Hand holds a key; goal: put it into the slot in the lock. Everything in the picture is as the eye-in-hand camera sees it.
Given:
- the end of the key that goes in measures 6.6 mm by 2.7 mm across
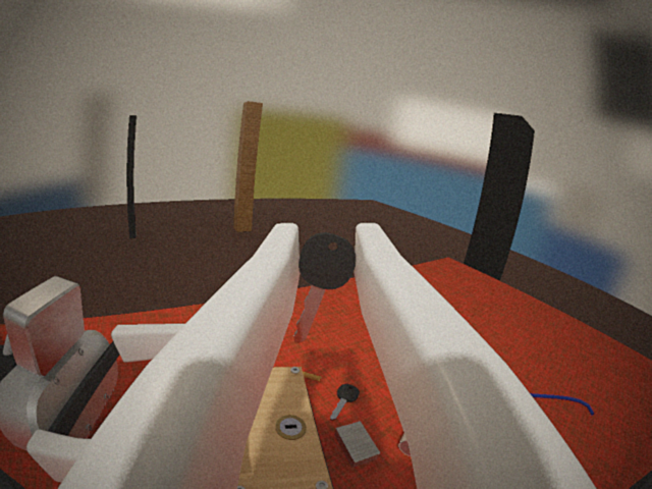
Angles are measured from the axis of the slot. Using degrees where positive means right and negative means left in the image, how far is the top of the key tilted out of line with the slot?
13.0°
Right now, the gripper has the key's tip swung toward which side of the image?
Left
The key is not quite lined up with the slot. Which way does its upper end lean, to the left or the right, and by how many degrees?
To the right, 13.0°
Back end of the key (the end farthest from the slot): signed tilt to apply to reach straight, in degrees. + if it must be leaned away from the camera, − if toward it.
-6.3°
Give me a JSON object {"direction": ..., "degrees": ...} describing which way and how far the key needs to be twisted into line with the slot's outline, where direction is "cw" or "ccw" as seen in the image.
{"direction": "ccw", "degrees": 12.9}
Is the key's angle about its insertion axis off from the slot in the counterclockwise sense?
No.
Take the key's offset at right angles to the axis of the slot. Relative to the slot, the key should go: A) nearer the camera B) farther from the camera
A
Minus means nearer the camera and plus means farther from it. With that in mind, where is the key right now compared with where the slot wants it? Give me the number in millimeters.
+4.9 mm
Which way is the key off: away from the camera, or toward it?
away
